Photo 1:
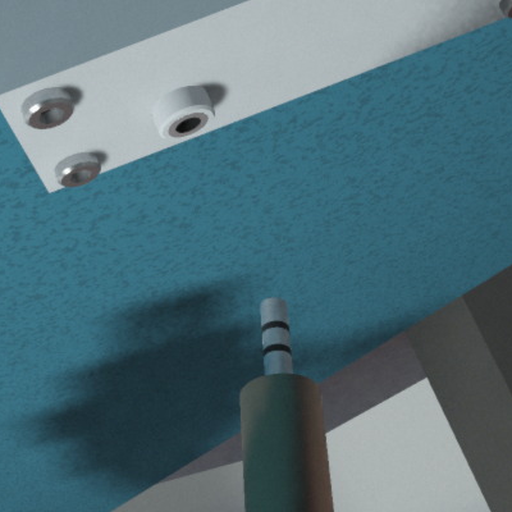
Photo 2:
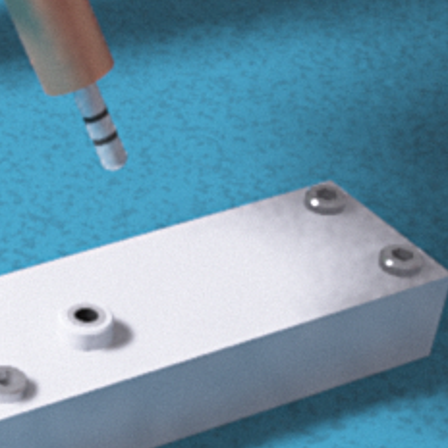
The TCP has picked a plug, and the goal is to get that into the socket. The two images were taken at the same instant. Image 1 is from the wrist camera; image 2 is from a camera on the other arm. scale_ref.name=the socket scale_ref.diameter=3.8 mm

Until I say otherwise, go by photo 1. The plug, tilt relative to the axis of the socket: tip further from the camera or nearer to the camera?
further
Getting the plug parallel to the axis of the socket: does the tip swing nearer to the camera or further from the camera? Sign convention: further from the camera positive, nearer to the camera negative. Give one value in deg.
-23
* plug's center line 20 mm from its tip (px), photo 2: (62, 37)
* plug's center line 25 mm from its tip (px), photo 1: (286, 478)
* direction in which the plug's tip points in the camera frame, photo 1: [0.00, -0.78, 0.63]
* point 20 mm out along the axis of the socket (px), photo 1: (241, 250)
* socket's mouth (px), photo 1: (188, 125)
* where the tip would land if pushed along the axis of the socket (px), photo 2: (101, 320)
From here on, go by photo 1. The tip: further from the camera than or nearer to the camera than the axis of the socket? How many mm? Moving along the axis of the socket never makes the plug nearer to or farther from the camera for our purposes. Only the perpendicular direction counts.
further, 2 mm
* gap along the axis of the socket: 28 mm
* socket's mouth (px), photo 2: (86, 315)
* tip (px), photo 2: (117, 165)
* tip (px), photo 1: (273, 302)
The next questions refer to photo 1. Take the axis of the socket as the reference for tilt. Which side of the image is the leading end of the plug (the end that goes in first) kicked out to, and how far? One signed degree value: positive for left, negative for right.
-15°
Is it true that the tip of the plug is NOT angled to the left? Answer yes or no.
yes
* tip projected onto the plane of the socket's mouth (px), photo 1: (198, 128)
